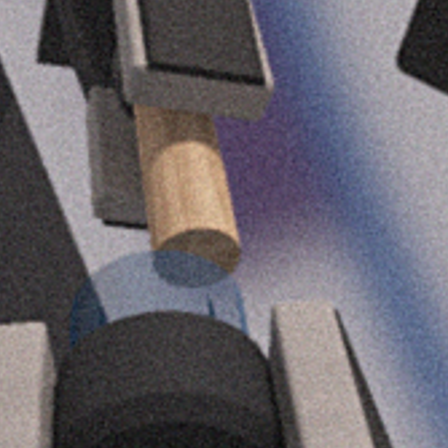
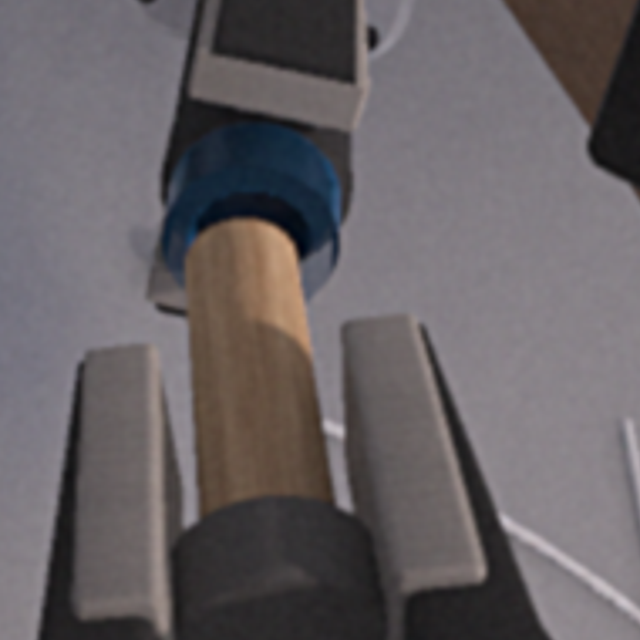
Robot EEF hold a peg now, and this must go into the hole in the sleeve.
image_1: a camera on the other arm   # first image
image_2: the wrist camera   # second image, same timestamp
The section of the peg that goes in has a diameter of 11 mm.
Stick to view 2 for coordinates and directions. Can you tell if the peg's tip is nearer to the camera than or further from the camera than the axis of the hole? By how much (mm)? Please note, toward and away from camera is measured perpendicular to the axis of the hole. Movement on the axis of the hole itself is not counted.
5.7 mm nearer
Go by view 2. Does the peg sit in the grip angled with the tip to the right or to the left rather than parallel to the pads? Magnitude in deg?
0°
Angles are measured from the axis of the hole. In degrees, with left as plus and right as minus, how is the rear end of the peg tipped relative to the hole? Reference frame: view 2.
-8°
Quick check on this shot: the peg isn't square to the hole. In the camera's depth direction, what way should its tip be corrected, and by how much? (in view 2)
Away from the camera, 3°
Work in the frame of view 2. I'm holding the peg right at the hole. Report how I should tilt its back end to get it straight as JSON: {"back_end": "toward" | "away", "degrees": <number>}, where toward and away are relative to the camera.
{"back_end": "toward", "degrees": 3}
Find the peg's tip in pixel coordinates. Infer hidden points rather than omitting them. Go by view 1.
(196, 259)
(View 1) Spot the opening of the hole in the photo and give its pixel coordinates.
(157, 318)
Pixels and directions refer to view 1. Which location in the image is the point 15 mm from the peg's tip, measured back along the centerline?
(183, 179)
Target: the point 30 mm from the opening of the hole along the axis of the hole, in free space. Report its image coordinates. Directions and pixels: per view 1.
(146, 173)
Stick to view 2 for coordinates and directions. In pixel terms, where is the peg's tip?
(240, 265)
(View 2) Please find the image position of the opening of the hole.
(249, 245)
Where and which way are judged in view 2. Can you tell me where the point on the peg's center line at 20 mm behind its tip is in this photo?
(256, 410)
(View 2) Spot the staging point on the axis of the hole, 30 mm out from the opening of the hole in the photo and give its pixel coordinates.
(230, 431)
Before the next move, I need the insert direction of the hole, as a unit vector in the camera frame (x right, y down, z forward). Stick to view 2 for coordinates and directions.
[0.12, -0.66, 0.74]
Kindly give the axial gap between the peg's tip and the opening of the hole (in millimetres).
12.1
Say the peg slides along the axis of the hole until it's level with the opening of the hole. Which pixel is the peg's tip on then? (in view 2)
(247, 200)
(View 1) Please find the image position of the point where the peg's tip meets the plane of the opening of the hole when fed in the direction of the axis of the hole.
(205, 324)
